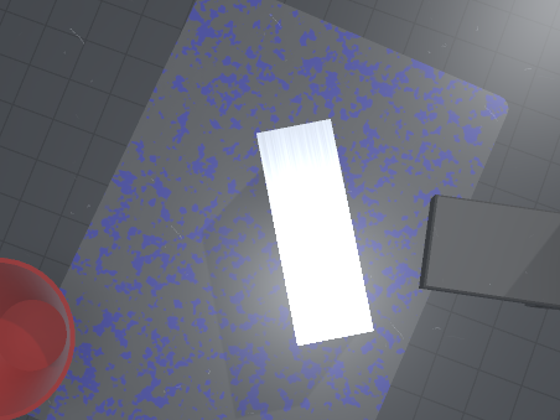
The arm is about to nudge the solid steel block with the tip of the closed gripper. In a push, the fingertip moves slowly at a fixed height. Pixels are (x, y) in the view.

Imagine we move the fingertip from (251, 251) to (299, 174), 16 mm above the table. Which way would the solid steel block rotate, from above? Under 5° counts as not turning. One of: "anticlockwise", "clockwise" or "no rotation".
clockwise
